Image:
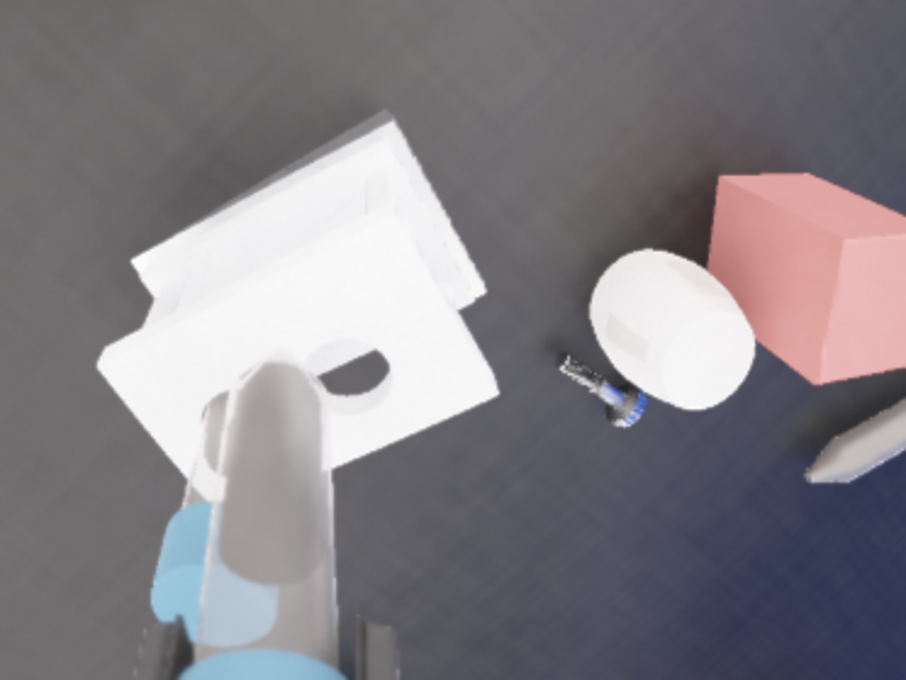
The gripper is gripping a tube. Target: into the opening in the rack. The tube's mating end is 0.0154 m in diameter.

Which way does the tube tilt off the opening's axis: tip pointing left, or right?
left
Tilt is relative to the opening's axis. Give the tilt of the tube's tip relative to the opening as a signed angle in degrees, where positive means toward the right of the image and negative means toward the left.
-2°
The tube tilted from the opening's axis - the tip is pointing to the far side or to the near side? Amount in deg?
0 degrees
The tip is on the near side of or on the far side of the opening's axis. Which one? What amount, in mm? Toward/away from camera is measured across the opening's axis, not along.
8.7 mm to the near side
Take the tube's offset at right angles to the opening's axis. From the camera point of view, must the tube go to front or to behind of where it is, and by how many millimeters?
To behind, 8.7 mm
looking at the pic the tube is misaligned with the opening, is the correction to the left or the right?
to the right
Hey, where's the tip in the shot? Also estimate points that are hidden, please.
x=281, y=356
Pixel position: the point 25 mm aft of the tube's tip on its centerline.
x=276, y=449
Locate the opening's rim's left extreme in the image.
x=301, y=374
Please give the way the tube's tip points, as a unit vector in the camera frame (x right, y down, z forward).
[-0.10, -0.40, 0.91]
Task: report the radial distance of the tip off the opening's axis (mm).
14.5
